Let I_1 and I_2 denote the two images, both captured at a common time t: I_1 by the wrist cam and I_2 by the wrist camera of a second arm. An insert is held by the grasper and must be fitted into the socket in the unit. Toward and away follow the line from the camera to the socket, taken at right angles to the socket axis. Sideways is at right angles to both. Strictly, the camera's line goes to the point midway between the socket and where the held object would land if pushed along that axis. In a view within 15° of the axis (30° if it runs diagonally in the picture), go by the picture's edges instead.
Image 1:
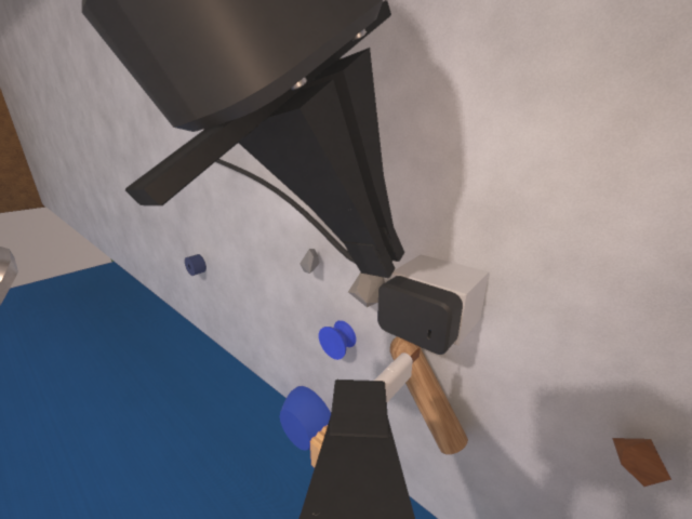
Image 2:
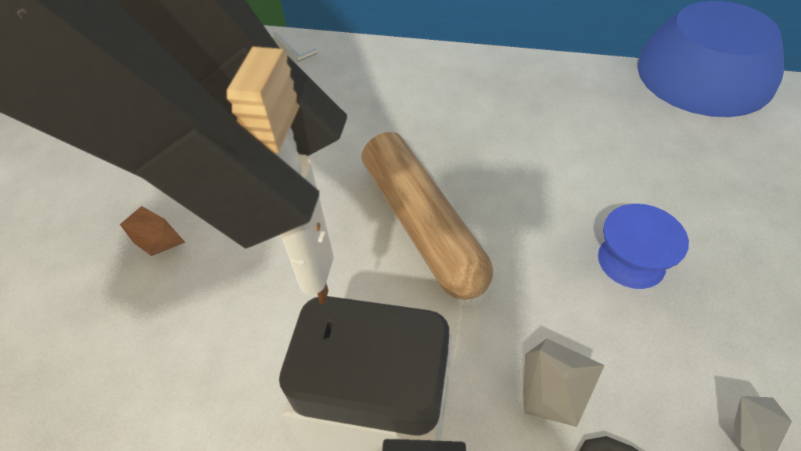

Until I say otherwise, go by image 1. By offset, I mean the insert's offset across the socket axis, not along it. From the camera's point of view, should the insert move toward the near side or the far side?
Toward the near side.
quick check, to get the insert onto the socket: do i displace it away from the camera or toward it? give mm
toward the camera, 3.4 mm
